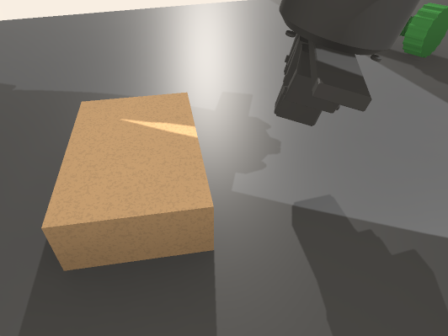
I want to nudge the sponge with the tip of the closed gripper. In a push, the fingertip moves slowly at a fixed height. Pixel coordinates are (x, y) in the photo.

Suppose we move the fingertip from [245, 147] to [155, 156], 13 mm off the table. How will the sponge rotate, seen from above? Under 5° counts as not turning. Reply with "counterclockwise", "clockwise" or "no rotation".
counterclockwise
